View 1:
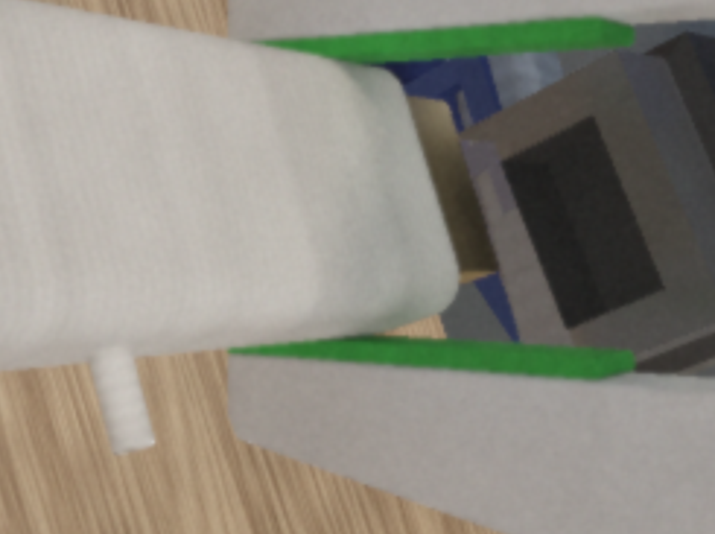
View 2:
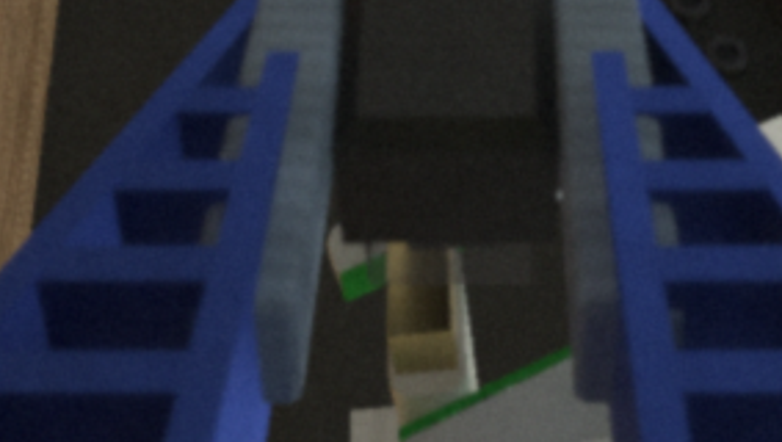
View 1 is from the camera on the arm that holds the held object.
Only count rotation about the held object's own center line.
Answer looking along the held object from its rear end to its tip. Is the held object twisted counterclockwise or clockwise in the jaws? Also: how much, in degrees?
20° counterclockwise
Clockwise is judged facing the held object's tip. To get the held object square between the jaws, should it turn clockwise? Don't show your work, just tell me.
no
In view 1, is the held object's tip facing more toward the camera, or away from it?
away
